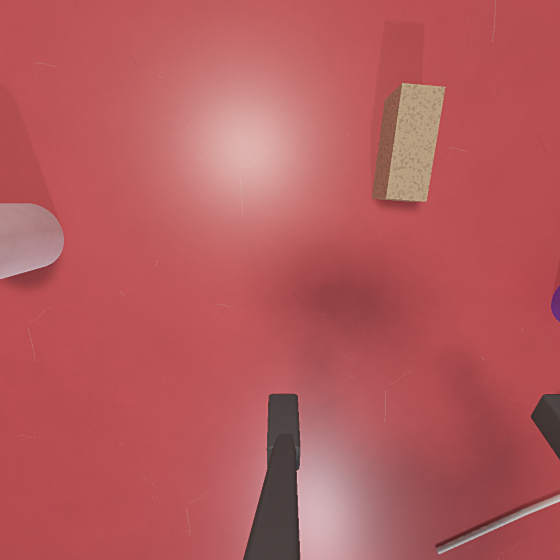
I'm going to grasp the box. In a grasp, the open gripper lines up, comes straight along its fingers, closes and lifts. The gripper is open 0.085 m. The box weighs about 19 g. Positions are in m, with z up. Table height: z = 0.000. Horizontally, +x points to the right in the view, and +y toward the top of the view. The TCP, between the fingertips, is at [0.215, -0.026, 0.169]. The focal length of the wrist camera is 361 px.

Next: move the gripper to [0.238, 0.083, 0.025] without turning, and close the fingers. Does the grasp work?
Yes
